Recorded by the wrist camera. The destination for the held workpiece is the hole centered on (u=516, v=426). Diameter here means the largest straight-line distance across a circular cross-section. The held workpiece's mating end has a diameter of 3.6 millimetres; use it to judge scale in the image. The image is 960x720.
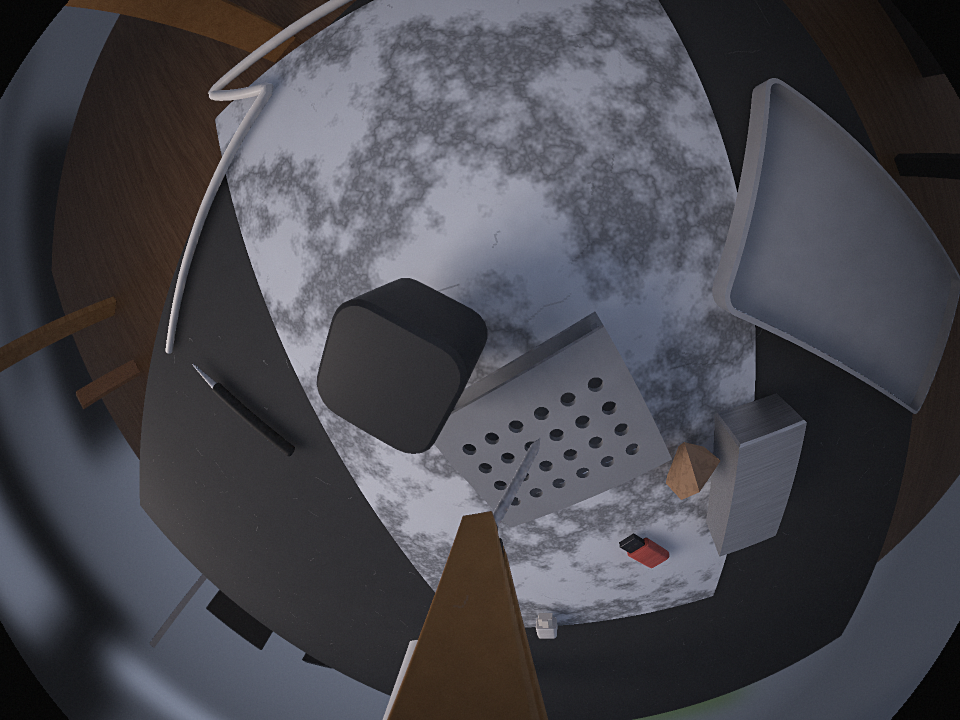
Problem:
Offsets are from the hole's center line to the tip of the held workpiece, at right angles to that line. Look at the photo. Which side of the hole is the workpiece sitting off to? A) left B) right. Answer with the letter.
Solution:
B
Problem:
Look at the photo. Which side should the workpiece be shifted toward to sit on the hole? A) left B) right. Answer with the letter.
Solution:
A
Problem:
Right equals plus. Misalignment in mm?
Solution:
9.5 mm
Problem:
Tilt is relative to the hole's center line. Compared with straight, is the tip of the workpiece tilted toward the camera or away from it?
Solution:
The tip is tilted 9° toward the camera.
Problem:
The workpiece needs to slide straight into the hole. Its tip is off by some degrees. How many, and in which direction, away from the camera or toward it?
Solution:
9 degrees, toward the camera.
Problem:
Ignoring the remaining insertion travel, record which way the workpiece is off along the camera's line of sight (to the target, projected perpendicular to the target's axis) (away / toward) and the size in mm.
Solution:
Toward, 2.9 mm
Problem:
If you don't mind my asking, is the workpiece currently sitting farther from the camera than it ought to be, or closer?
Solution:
closer
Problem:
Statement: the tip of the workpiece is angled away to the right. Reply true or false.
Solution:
true
